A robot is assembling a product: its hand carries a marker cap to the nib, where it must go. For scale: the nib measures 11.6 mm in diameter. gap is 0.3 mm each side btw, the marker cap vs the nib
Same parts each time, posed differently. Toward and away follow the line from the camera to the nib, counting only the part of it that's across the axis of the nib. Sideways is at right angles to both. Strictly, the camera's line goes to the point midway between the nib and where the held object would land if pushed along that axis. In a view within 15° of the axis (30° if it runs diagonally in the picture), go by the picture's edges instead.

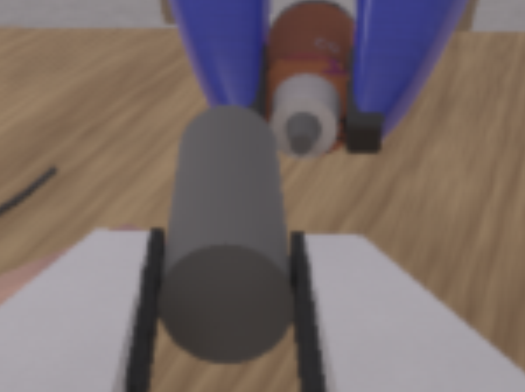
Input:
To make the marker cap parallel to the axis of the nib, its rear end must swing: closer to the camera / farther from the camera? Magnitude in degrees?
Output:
farther, 1 degree
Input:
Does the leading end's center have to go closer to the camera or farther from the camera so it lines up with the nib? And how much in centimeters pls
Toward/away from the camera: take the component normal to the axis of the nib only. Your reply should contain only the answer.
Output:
closer, 0.26 cm
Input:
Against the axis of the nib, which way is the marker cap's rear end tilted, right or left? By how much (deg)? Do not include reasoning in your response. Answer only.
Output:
right, 6 degrees
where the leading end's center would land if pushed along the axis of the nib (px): (229, 145)

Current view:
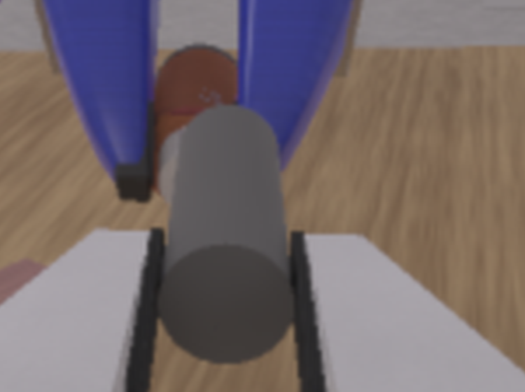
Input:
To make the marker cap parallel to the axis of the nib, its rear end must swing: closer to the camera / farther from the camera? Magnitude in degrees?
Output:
0 degrees
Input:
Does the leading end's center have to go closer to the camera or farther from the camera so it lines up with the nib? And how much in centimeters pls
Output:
farther, 0.88 cm
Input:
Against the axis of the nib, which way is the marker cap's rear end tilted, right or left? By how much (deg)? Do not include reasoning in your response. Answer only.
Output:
0 degrees
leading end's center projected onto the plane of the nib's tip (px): (228, 149)

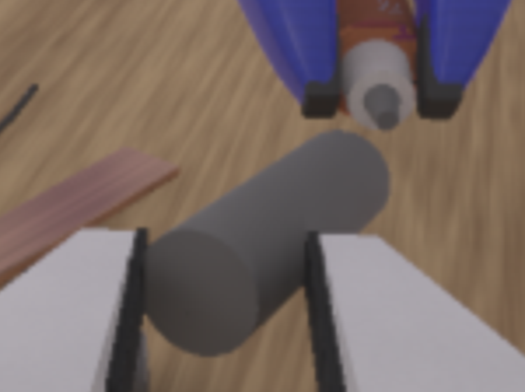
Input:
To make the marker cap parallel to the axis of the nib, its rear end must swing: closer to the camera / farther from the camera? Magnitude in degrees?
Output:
farther, 19 degrees
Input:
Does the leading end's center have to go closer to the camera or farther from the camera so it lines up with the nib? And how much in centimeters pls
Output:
closer, 0.30 cm
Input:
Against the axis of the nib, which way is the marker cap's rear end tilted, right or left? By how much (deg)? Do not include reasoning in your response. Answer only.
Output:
left, 21 degrees
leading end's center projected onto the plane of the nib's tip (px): (336, 149)

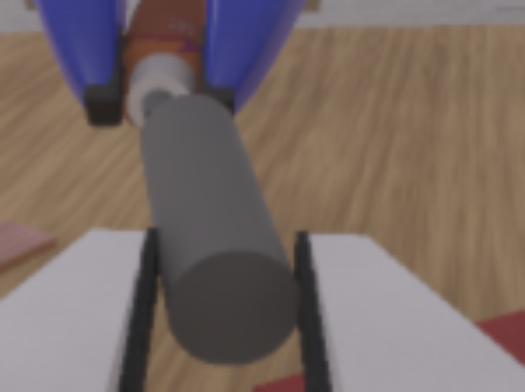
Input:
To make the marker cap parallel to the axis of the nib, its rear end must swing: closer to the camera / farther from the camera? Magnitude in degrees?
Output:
closer, 2 degrees
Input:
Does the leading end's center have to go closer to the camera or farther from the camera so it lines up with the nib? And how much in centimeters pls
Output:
closer, 0.03 cm
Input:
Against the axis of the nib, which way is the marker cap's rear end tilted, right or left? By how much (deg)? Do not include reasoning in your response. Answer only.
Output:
right, 9 degrees
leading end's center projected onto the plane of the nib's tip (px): (190, 126)

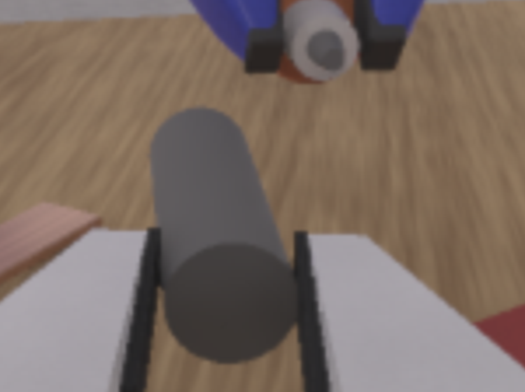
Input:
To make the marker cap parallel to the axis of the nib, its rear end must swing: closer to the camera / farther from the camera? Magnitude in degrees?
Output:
0 degrees
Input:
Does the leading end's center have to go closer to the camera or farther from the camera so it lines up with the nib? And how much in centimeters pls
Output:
closer, 0.41 cm
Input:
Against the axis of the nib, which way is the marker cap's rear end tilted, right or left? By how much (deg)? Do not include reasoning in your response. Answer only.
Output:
0 degrees
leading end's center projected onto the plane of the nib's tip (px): (197, 148)
